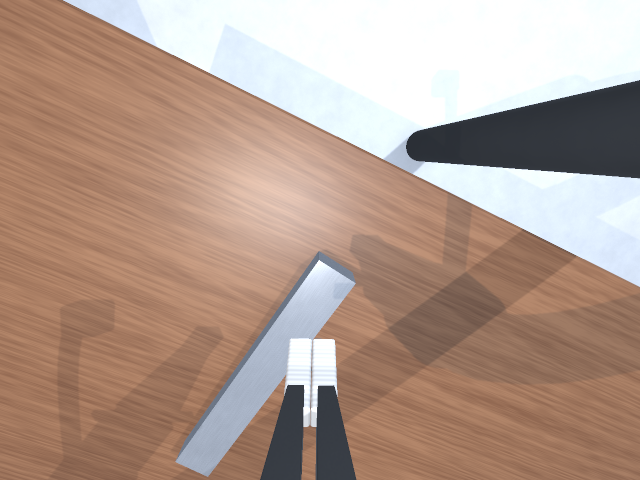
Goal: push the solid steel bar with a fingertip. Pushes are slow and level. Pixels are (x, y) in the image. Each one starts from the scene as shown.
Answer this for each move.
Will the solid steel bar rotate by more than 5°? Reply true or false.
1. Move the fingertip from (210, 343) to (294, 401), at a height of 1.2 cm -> true
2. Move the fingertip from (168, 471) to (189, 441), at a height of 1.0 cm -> false
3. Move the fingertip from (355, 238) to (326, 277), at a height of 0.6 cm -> false
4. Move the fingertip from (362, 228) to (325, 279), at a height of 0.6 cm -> false
